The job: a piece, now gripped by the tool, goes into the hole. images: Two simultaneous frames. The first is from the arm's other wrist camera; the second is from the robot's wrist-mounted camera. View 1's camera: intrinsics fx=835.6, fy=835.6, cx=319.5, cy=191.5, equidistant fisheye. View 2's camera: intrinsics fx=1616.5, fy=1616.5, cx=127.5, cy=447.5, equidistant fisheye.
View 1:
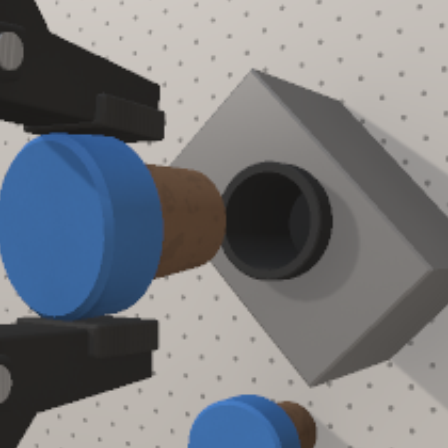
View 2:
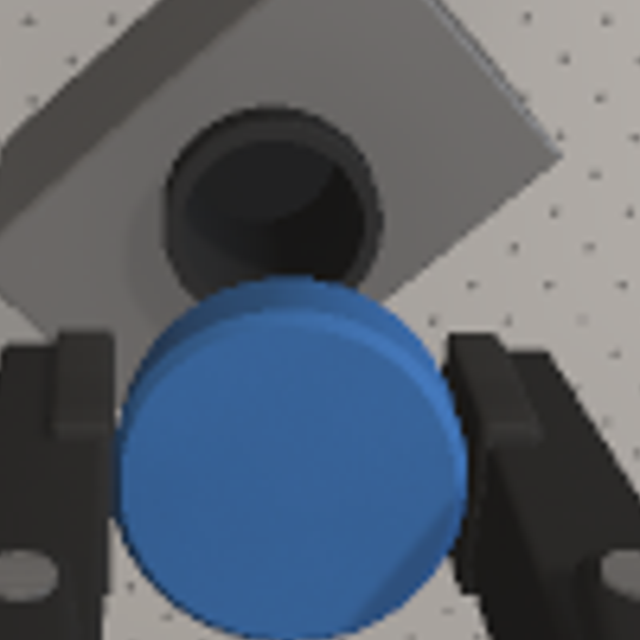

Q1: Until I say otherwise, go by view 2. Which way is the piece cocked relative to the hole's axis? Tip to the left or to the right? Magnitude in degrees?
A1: 3 degrees right
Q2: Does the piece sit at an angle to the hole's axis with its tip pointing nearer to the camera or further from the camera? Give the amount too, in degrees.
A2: 9 degrees further
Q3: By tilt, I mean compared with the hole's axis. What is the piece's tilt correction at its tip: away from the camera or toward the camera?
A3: The tip needs 9° toward the camera.
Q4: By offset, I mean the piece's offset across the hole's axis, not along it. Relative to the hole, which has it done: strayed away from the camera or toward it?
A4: away
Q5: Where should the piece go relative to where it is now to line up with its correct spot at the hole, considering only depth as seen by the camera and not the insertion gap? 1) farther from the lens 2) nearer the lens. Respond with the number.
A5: 2
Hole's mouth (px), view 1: (266, 221)
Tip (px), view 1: (187, 218)
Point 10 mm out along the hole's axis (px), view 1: (241, 219)
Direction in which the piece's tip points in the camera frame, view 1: [0.55, -0.02, 0.84]
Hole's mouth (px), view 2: (273, 227)
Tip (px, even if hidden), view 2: (288, 367)
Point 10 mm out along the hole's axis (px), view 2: (279, 260)
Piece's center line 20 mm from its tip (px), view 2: (288, 440)
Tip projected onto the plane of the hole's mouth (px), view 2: (268, 245)
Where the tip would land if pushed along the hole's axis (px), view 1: (275, 223)
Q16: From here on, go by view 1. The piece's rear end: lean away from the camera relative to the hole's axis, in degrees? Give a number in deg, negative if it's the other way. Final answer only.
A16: 8
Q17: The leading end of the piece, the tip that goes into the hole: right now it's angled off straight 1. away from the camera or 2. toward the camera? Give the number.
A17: 2
